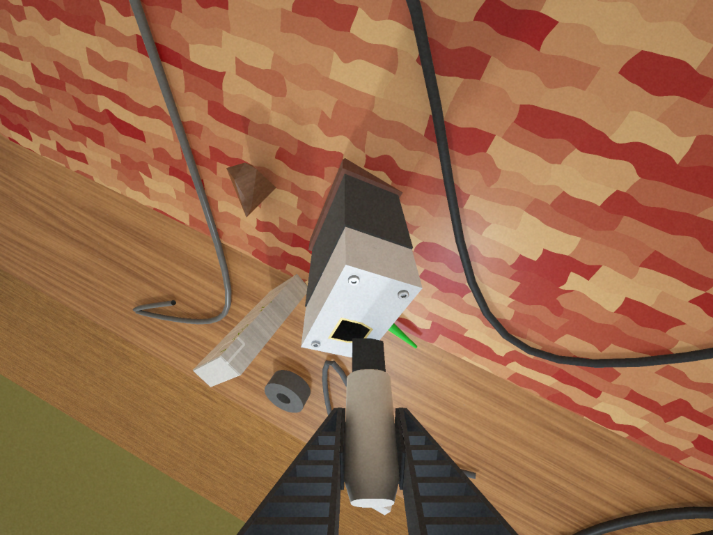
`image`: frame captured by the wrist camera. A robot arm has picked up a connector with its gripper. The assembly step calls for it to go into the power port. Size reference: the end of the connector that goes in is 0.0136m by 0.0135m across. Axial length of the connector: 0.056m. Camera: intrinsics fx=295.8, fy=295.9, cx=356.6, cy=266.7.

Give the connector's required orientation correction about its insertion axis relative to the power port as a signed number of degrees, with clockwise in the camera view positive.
24°
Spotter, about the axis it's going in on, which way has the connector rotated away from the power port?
Counterclockwise
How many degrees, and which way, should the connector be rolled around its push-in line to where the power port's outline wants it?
24° clockwise.
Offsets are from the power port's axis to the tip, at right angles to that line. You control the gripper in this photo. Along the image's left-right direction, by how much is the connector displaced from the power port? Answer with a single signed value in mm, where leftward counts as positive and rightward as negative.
-7.0 mm
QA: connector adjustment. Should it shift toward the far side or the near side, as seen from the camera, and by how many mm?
Near side, 6.7 mm
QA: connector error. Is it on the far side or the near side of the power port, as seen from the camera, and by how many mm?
Far side, 6.7 mm
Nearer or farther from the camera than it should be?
farther
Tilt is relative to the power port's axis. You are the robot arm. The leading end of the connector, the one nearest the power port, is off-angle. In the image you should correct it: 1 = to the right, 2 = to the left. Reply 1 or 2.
2
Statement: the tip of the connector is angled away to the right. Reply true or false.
true
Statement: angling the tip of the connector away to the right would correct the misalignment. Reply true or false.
false
